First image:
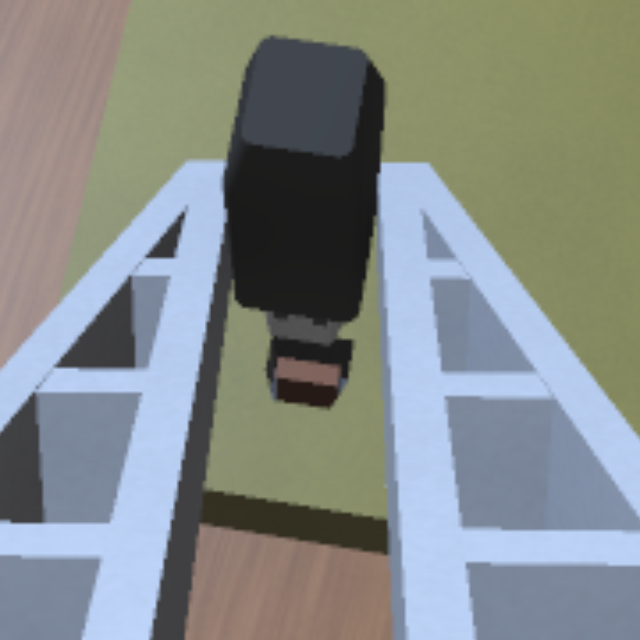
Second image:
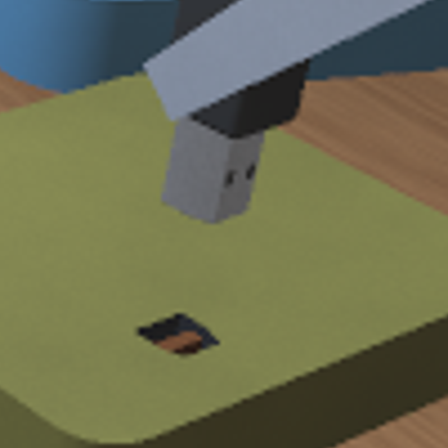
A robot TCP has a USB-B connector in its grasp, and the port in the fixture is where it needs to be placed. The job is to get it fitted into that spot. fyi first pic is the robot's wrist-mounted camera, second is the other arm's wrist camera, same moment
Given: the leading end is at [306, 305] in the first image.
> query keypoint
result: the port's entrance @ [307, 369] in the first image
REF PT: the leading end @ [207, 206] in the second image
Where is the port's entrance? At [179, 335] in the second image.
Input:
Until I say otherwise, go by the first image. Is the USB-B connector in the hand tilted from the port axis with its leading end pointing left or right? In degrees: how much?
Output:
0°
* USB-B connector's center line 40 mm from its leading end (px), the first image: [305, 99]
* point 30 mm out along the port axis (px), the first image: [306, 253]
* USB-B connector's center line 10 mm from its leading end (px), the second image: [224, 127]
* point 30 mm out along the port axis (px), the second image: [229, 108]
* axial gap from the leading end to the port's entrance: 1.8 cm
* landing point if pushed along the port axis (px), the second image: [179, 335]
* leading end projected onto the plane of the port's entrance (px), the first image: [307, 368]
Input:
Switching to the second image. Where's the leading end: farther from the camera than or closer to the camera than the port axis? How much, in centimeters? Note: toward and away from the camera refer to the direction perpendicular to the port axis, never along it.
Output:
0.0 cm
